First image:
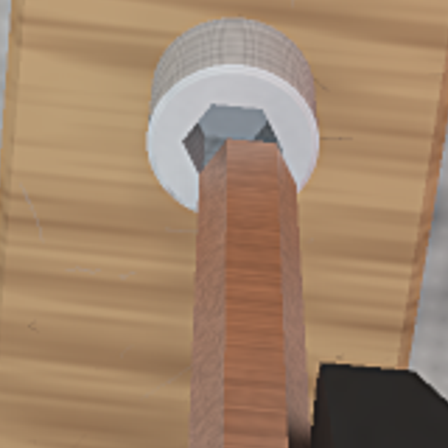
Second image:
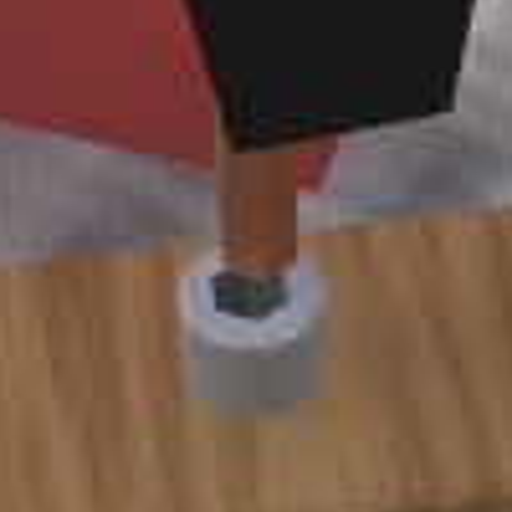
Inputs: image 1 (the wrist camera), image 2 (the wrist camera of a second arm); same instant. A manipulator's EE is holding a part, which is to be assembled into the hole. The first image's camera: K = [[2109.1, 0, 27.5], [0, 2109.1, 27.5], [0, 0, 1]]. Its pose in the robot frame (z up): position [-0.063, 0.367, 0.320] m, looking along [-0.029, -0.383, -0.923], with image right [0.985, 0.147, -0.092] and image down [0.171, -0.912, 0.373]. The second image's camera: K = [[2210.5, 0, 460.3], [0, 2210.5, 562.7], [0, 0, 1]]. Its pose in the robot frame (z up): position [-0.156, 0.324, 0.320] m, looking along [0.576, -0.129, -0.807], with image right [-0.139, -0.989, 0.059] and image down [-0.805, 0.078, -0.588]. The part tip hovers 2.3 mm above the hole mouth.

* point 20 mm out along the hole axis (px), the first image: (231, 322)
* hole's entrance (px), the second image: (250, 290)
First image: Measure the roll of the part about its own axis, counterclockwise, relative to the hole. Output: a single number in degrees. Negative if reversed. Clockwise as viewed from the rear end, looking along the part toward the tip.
1
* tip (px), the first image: (247, 176)
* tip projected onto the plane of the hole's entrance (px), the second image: (258, 279)
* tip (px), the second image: (257, 255)
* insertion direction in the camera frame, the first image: [0.09, -0.37, 0.92]
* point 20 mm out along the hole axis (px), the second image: (244, 60)
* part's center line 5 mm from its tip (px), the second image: (256, 201)
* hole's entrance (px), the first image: (232, 146)
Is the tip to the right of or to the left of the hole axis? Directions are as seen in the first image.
right
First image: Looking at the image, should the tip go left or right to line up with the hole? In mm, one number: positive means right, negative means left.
-1
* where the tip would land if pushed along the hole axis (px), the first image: (247, 158)
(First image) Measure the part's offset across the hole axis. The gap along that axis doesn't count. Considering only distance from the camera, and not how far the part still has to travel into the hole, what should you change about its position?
Move it closer to the camera
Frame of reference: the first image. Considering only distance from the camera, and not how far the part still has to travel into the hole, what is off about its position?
It is too far from the camera
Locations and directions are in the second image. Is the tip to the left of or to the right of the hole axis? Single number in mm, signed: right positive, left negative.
1
